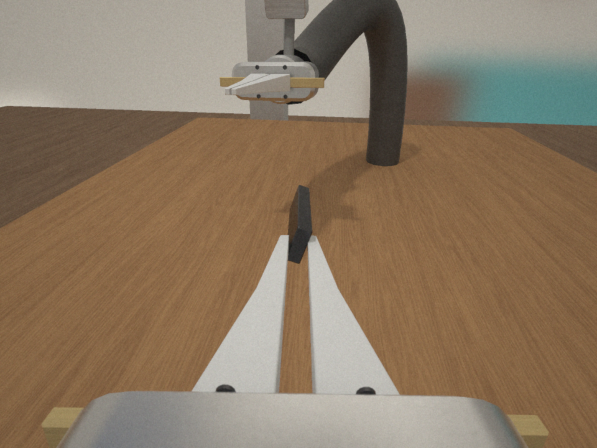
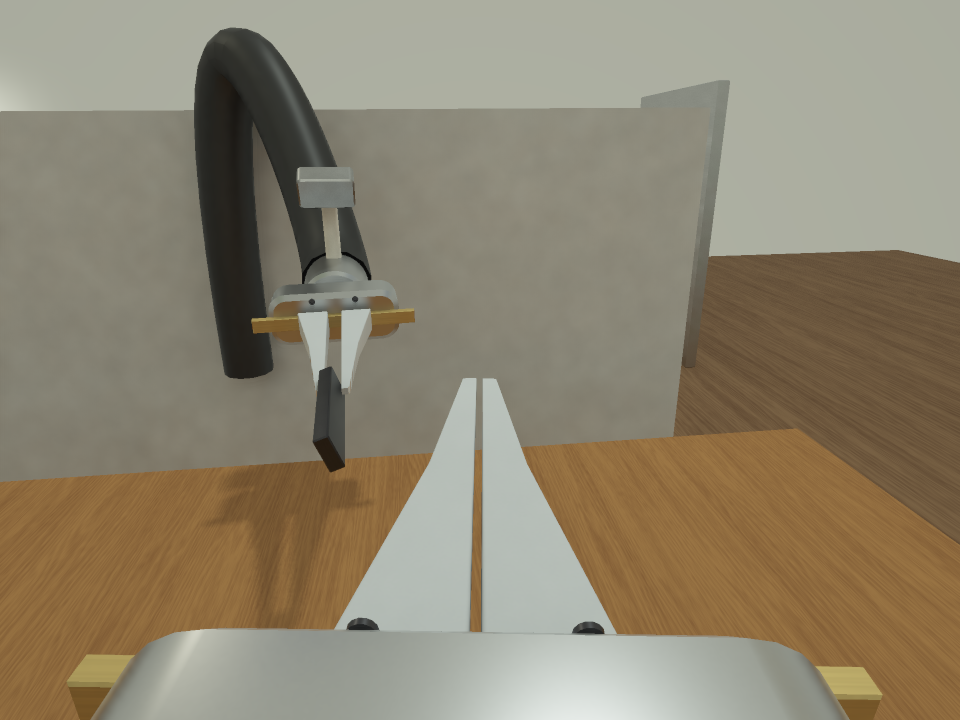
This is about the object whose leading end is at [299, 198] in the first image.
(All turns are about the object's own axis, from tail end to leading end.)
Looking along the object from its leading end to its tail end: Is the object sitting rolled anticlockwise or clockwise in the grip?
Anticlockwise
